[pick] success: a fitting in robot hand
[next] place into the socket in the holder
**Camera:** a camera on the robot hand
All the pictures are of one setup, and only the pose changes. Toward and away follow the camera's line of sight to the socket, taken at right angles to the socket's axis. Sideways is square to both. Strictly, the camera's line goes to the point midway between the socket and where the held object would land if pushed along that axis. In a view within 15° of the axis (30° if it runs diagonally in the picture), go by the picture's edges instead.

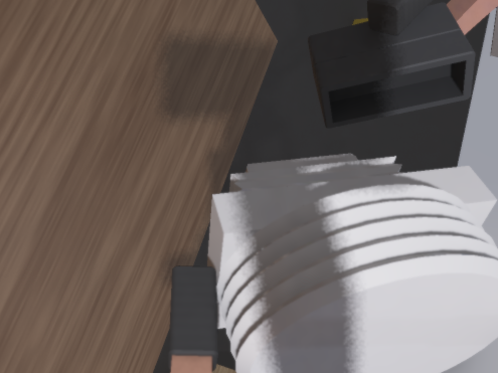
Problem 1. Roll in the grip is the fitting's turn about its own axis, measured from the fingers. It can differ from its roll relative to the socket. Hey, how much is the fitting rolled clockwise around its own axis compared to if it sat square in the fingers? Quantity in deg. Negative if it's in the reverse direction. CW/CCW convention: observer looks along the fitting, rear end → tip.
0
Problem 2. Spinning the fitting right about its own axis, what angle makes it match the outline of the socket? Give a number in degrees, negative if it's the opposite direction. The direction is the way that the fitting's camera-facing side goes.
-19
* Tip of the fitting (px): (297, 168)
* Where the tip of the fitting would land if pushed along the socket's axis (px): (291, 132)
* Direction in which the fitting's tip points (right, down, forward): [-0.18, -0.69, 0.70]

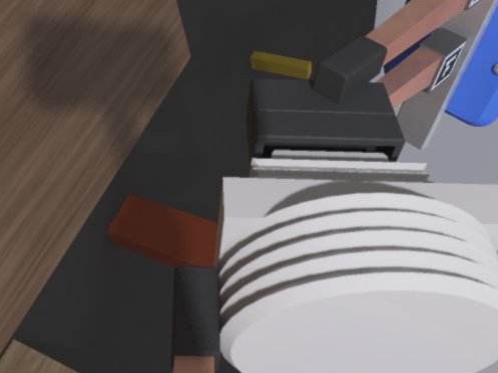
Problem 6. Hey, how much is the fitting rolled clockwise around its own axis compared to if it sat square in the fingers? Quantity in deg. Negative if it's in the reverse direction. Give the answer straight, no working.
0
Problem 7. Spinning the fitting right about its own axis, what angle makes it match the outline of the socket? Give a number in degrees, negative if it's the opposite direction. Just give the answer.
0
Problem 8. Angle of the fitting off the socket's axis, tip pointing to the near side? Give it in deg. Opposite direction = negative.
0
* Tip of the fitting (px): (325, 161)
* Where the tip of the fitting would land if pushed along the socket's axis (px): (325, 160)
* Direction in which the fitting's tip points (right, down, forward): [0.01, -0.75, 0.66]

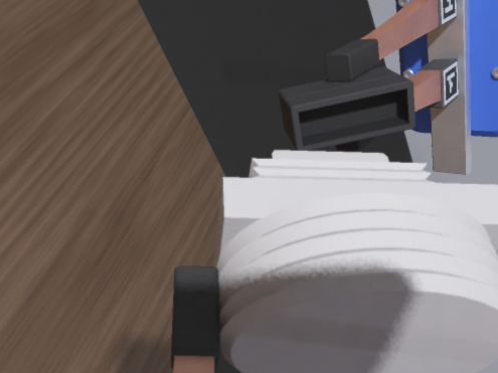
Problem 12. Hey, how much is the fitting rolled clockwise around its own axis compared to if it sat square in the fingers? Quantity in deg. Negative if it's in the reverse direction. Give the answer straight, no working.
0
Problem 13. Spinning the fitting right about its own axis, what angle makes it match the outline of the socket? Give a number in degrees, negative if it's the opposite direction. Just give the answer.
-14
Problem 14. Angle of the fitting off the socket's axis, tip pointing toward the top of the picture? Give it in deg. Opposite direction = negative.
+25
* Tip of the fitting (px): (325, 161)
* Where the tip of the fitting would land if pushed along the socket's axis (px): (302, 128)
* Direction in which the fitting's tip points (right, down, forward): [0.01, -0.75, 0.66]

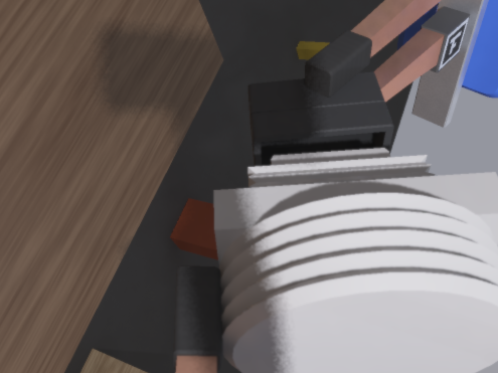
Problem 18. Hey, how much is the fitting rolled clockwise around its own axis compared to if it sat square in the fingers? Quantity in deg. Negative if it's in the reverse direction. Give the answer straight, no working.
-8
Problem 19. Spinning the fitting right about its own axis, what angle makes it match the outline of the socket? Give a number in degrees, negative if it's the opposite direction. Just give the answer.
-1
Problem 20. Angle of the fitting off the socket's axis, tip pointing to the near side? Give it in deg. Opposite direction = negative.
0
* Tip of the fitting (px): (327, 161)
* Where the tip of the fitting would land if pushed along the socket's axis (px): (321, 137)
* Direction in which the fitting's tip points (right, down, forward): [0.01, -0.75, 0.66]

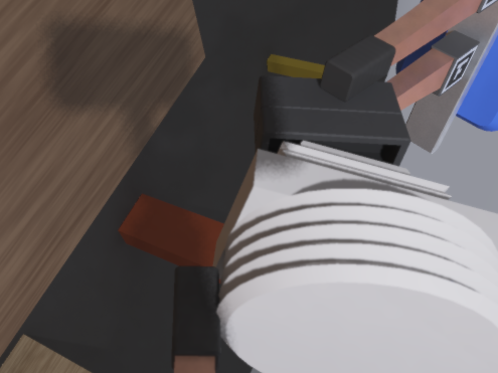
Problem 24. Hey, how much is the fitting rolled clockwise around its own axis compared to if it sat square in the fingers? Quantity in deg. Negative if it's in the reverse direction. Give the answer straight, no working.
+11
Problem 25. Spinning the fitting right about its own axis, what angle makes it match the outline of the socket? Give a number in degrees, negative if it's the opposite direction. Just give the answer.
-11
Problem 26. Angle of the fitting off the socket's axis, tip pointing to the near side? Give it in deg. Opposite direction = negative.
-3
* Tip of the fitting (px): (349, 163)
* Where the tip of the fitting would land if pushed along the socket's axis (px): (348, 159)
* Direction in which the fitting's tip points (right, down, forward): [0.15, -0.73, 0.66]

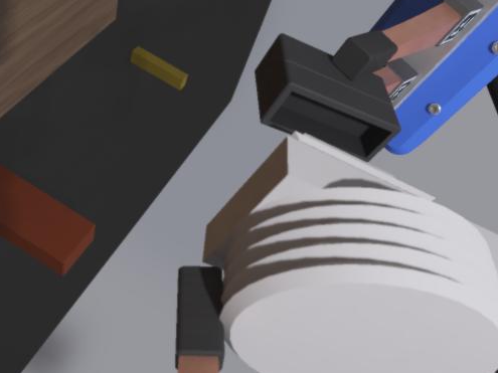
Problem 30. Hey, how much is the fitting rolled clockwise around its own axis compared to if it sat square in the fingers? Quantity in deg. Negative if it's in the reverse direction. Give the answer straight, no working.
+25
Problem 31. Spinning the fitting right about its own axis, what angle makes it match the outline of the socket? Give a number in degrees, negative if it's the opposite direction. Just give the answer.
-1
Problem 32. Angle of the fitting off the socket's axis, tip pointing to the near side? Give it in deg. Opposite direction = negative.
-3
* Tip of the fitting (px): (341, 162)
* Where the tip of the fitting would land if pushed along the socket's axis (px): (332, 126)
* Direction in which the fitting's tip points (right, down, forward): [0.11, -0.74, 0.66]

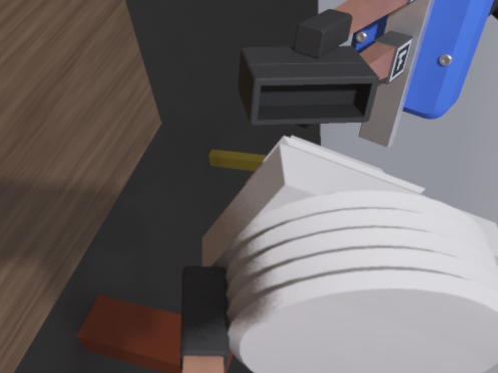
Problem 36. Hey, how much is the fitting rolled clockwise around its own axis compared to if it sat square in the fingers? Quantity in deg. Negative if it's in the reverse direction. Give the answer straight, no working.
+23
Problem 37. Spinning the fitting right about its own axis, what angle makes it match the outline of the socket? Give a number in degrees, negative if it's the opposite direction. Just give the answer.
-23
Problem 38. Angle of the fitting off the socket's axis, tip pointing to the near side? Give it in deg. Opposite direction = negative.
+7
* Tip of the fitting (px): (329, 161)
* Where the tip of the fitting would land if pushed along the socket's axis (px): (302, 110)
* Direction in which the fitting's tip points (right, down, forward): [0.01, -0.75, 0.66]

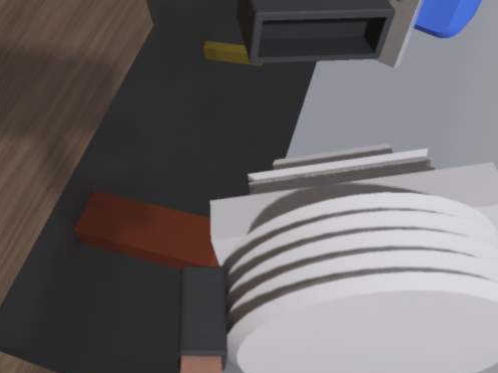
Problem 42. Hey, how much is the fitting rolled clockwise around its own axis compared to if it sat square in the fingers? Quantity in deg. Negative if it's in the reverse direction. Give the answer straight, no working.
-14
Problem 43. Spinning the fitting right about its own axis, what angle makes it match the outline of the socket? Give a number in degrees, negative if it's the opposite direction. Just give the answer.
+14
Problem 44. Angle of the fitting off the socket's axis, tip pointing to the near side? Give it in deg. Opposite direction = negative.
-3
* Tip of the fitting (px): (330, 161)
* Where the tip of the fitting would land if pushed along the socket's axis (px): (304, 92)
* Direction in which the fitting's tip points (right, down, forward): [0.01, -0.75, 0.66]
